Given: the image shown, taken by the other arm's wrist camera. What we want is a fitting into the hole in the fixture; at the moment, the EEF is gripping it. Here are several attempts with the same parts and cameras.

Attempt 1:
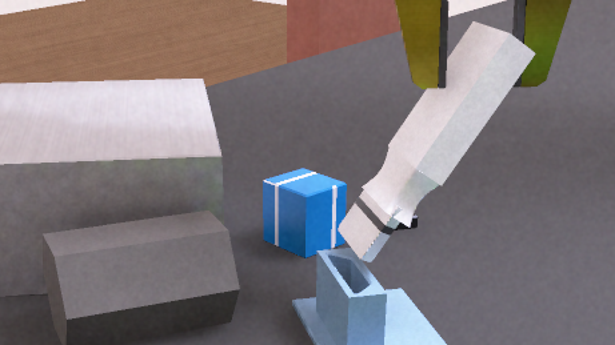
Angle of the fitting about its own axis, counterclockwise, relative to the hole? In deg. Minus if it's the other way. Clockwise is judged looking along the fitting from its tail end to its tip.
-4

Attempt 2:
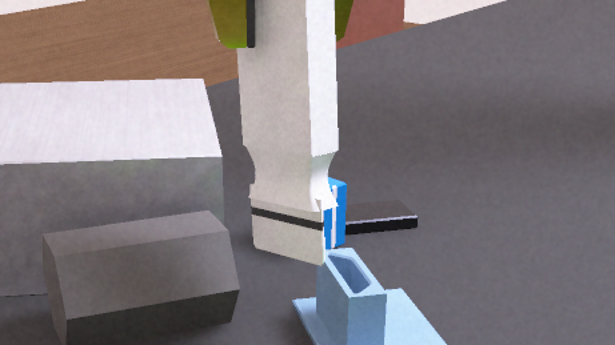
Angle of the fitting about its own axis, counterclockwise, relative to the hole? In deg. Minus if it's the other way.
29

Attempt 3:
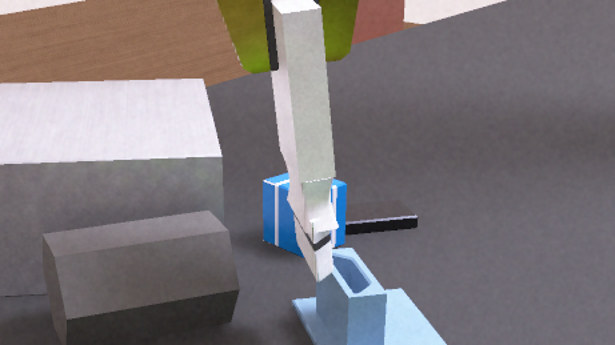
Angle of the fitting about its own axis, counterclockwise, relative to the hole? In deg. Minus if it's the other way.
-2

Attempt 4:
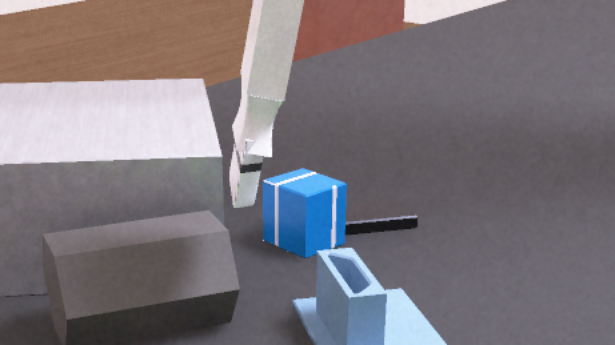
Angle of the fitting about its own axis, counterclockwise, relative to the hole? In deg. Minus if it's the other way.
-8

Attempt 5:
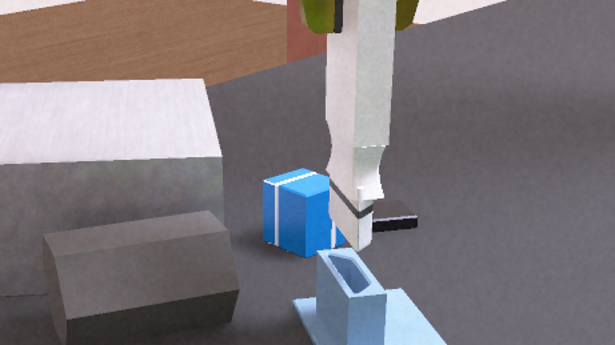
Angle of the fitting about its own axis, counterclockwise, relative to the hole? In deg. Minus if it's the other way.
0
